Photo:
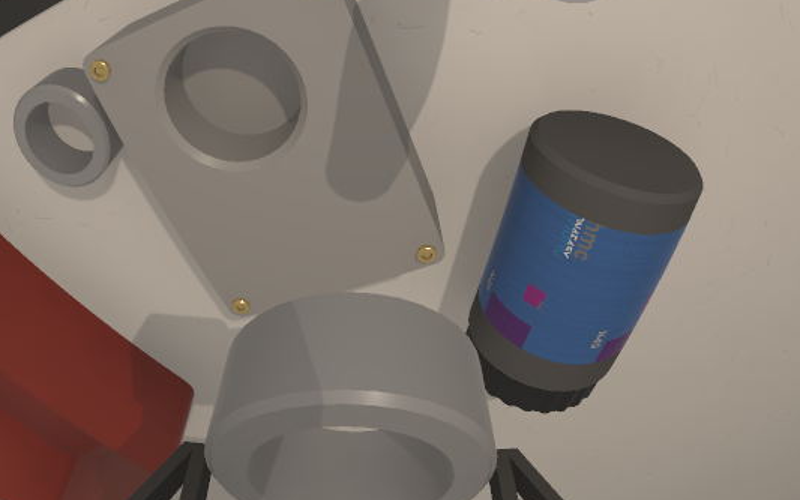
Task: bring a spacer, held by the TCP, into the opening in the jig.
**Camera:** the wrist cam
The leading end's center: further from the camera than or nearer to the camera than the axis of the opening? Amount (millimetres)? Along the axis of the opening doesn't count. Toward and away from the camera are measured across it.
Further, 0.1 mm
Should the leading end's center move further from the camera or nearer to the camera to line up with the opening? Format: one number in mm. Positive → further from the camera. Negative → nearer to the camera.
-0.1
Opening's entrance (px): (229, 102)
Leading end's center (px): (353, 383)
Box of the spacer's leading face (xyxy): [227, 292, 479, 448]
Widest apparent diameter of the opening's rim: 142 px
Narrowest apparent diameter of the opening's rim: 127 px
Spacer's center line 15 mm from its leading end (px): (350, 467)
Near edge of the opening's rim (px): (243, 36)
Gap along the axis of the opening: 82.4 mm
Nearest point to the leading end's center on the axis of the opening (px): (117, 323)
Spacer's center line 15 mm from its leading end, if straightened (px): (351, 467)
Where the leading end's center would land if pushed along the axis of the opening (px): (357, 137)
